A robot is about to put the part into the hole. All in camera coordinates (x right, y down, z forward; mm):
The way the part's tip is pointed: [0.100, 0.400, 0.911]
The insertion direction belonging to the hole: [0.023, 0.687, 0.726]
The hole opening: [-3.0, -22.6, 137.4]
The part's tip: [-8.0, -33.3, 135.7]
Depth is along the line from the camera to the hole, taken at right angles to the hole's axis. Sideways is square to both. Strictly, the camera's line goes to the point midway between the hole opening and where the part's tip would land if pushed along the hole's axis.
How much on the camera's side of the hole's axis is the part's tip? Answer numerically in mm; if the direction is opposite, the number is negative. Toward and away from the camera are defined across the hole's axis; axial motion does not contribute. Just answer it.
-7
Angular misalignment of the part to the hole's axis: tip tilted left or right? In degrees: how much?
Right, 5.8 degrees
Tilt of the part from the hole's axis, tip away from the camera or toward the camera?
Away
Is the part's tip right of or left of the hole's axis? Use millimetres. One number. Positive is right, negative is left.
-4
